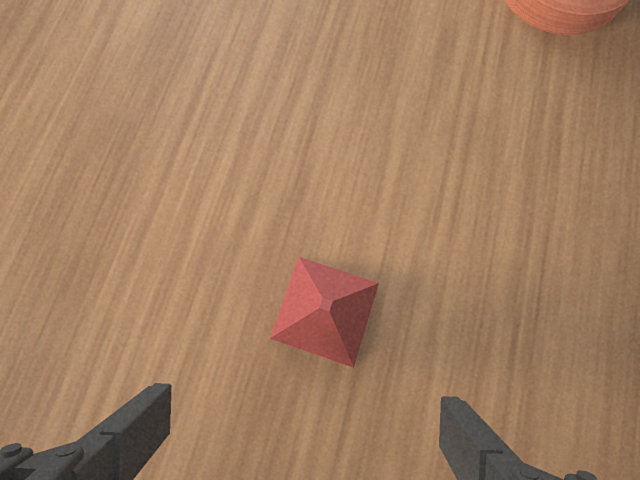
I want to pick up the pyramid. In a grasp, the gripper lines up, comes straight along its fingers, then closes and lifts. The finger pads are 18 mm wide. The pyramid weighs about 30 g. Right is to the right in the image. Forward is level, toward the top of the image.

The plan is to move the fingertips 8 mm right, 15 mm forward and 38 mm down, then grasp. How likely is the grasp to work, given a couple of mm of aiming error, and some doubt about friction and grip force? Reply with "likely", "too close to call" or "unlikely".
unlikely

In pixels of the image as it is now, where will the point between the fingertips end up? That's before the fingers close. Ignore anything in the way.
[323, 368]

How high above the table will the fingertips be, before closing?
17 mm

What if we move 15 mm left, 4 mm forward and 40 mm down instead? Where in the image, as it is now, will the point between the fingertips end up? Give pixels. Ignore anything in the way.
[279, 391]

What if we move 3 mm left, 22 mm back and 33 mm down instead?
[300, 451]

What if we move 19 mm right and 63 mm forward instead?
[347, 262]
